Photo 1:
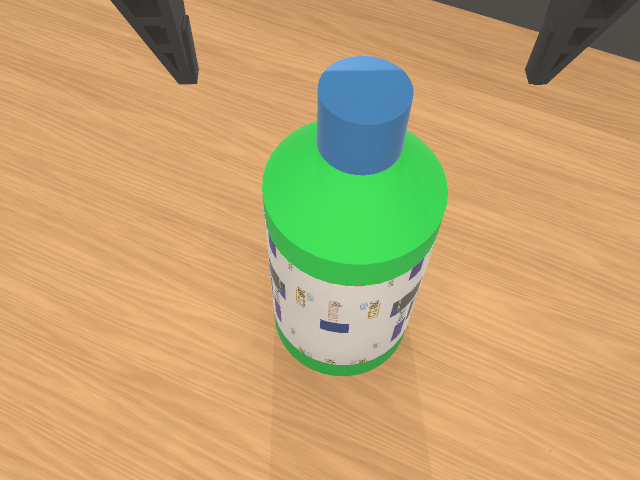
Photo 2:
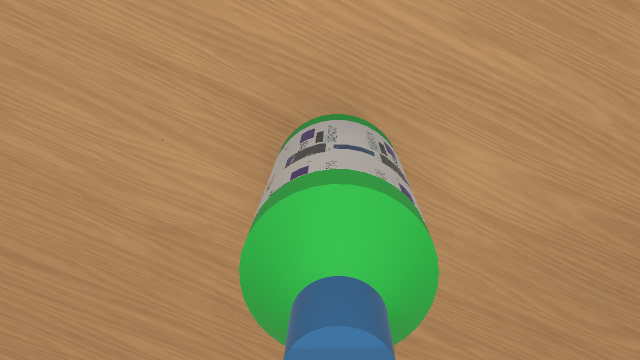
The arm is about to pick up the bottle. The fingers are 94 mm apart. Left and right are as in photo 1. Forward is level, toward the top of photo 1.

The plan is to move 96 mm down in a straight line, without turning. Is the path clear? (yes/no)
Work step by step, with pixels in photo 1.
Path of the gripper's tip: (363, 77) to (345, 250)
Height above the table: 156 mm to 60 mm
After 71 mm, the body of the gripper hits the bottle at (407, 76).
Answer: no
